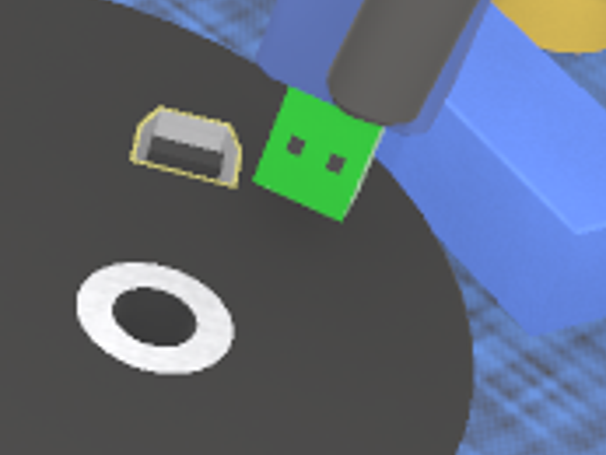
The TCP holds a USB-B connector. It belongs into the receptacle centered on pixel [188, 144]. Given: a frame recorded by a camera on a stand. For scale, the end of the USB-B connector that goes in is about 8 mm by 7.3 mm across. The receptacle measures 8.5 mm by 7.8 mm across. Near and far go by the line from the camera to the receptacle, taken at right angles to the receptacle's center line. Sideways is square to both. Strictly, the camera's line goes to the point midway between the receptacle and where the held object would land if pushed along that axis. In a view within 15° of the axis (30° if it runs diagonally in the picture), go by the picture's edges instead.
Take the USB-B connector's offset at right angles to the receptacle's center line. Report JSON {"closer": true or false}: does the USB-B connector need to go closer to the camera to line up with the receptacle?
{"closer": false}

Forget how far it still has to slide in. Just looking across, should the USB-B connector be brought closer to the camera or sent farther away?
farther away

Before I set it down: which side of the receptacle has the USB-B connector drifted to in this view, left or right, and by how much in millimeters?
Right, 10.6 millimeters

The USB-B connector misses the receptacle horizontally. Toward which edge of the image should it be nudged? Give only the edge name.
left

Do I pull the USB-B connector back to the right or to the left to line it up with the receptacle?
left

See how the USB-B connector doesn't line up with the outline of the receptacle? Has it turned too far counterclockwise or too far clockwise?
clockwise

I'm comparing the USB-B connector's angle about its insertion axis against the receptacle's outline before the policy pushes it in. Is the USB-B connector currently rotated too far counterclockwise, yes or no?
No.

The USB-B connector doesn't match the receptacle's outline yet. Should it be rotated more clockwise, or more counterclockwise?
It should be rotated more counterclockwise.
